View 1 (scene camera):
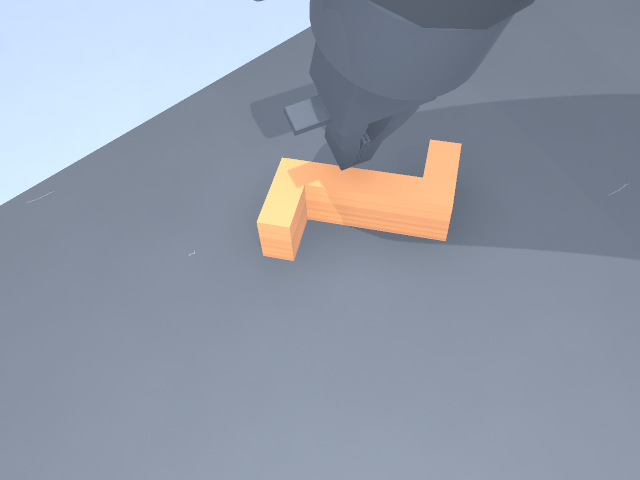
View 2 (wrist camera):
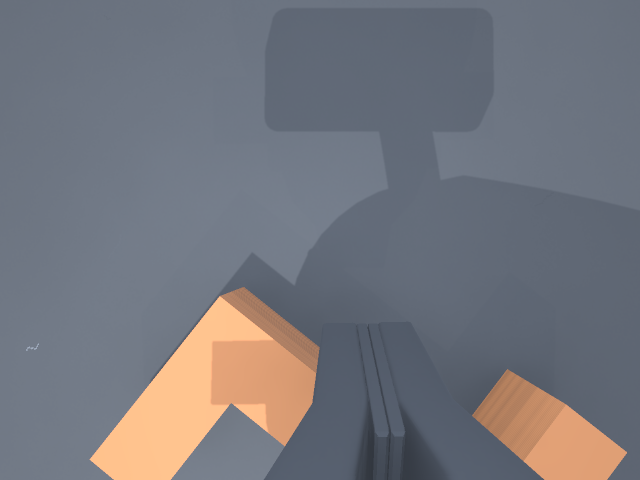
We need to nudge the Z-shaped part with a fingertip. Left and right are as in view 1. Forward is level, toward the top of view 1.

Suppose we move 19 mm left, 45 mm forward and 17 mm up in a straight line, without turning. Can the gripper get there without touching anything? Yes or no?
Yes
